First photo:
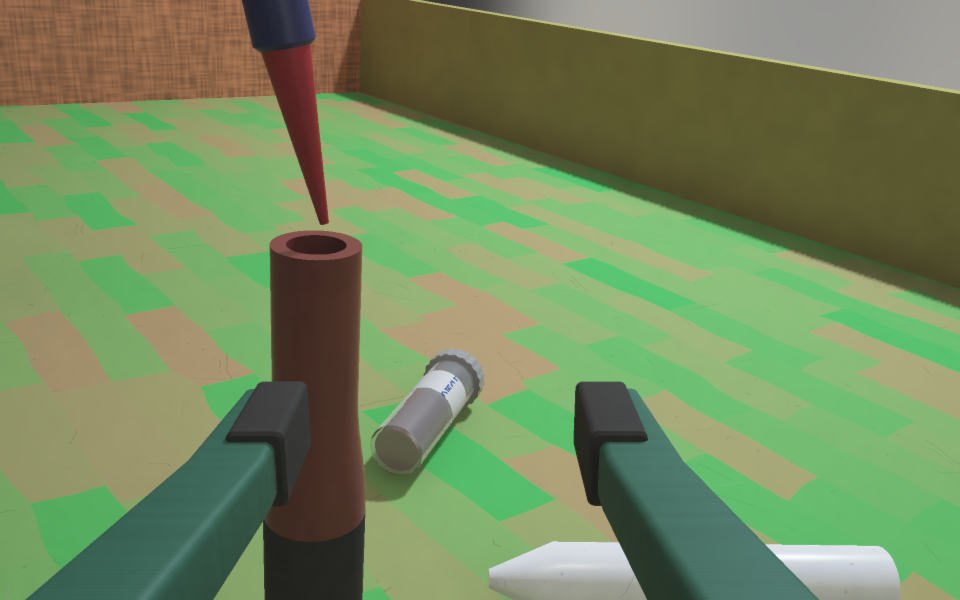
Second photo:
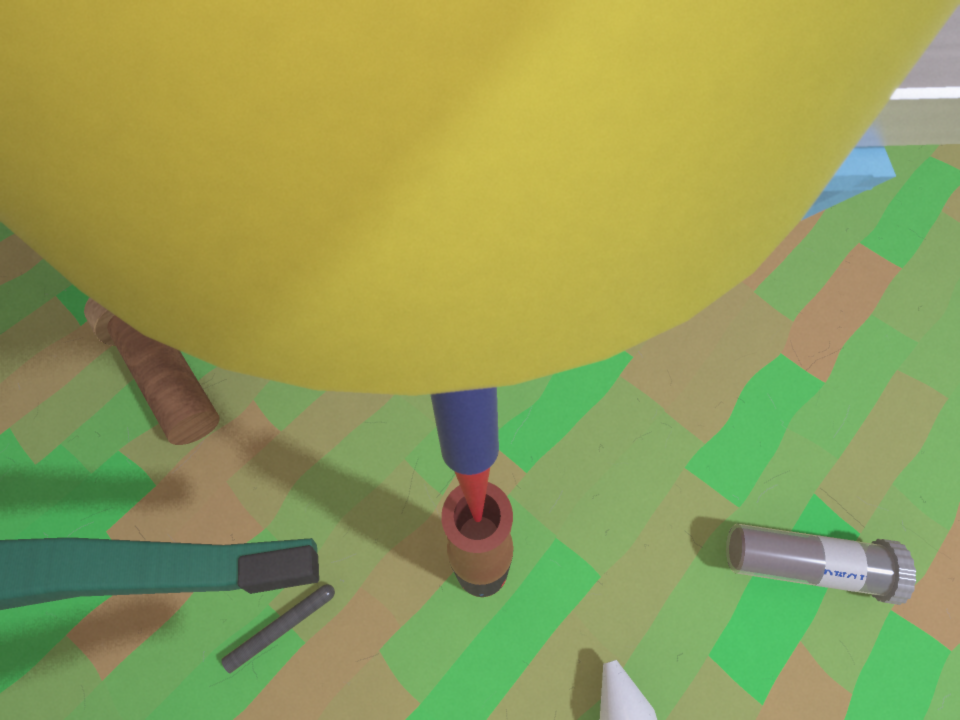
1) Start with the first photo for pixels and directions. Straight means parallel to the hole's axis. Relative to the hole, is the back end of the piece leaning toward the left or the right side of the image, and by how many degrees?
Toward the left side, 12 degrees
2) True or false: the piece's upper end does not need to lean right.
false
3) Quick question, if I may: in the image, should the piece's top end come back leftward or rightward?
It should come back 12° rightward.
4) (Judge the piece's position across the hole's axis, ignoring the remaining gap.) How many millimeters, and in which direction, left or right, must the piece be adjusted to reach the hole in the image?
1.6 mm, left
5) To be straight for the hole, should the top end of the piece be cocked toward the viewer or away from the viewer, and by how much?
Toward the viewer, 3°
